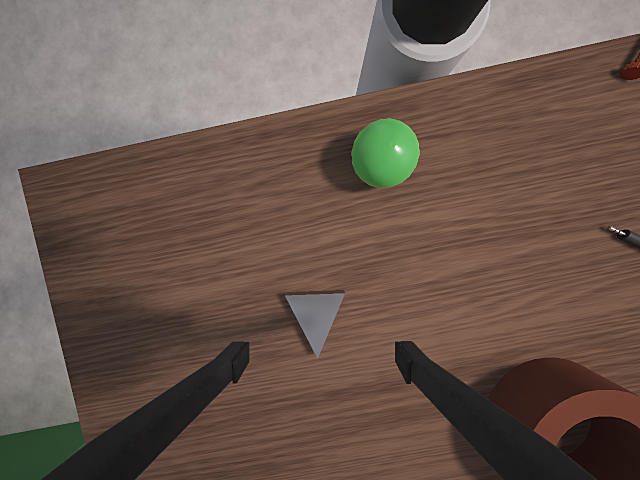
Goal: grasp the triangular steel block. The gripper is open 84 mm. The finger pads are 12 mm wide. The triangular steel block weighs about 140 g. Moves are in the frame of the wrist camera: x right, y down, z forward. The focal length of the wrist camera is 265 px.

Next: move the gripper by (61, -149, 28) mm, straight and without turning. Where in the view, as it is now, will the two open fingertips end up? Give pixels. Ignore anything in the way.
(348, 117) and (472, 115)

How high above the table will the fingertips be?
53 mm

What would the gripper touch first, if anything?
Nothing
